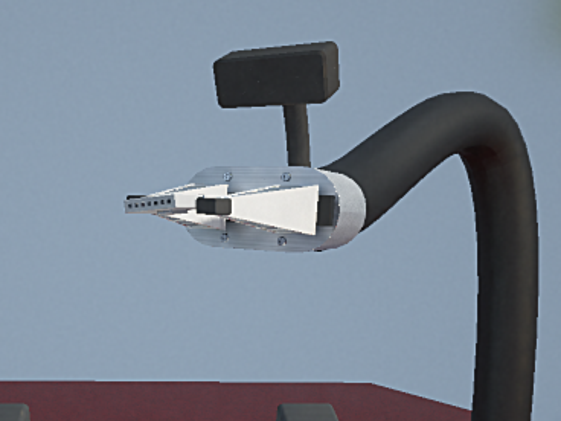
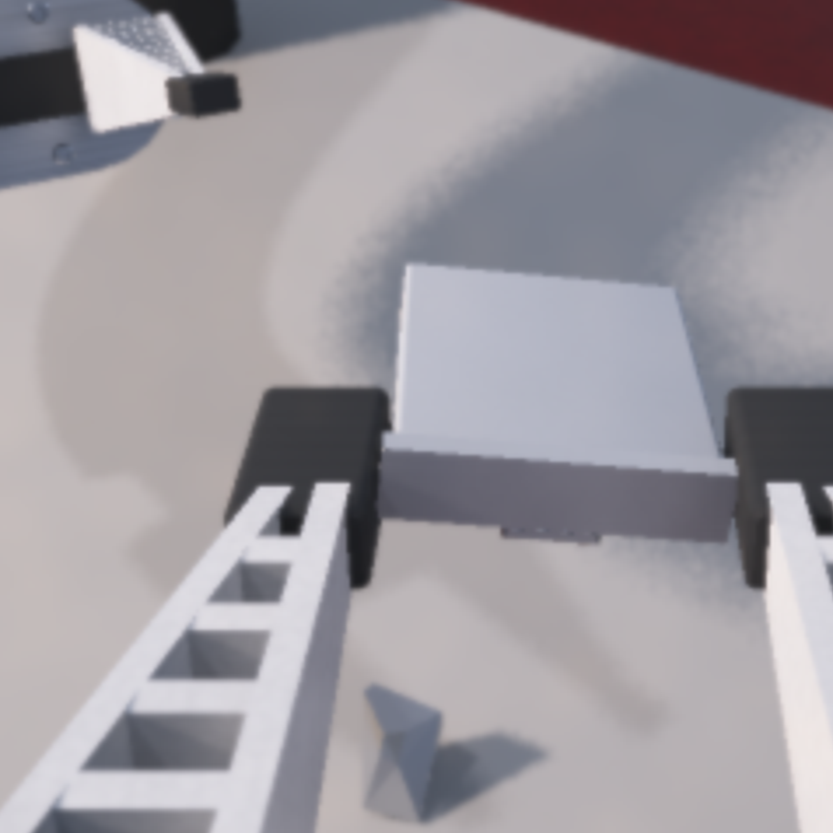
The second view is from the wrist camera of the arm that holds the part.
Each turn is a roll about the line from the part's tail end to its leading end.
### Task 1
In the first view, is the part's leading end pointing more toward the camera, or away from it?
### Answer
Toward
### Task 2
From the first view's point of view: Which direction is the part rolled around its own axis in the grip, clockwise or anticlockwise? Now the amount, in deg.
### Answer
8 degrees anticlockwise
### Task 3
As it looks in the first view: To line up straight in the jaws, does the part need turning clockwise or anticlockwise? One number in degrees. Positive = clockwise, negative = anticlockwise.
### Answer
8
